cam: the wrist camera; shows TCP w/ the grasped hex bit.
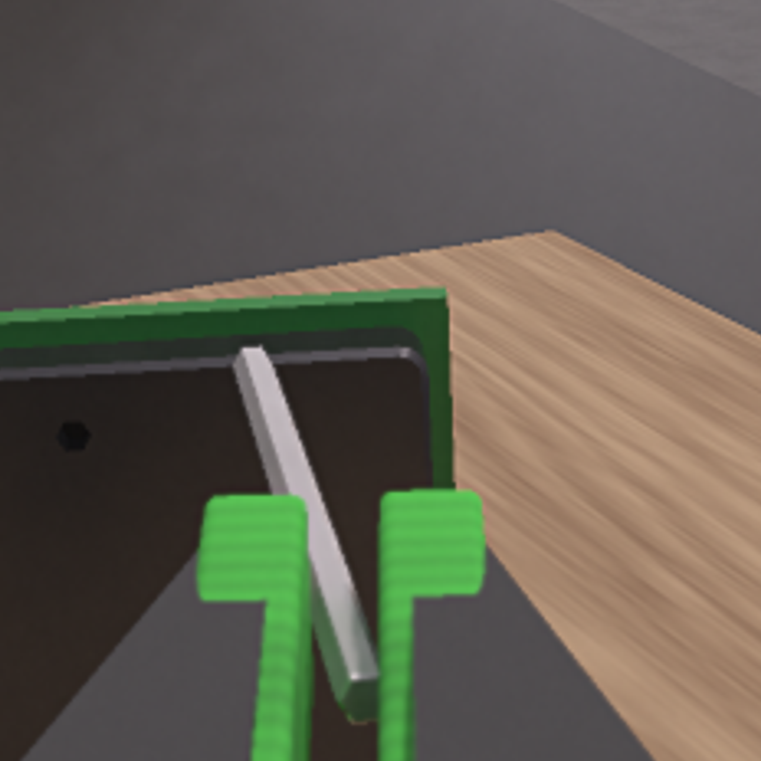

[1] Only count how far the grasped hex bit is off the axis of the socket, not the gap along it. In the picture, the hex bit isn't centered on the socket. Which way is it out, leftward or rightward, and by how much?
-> Rightward, 16.4 mm
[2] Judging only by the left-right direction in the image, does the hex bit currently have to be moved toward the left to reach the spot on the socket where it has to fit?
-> Yes
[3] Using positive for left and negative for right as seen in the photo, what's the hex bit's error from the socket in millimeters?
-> -16.4 mm
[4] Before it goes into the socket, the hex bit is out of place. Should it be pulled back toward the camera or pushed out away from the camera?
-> Pushed out
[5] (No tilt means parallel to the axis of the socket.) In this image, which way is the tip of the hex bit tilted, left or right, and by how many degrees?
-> Left, 3.8 degrees
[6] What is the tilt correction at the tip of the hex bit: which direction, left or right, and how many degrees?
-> Right, 3.8°
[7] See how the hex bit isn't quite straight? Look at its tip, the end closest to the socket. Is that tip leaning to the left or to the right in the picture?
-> Left
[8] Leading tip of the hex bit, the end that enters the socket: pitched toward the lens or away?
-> Away
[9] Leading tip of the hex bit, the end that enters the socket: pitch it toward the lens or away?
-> Toward the lens
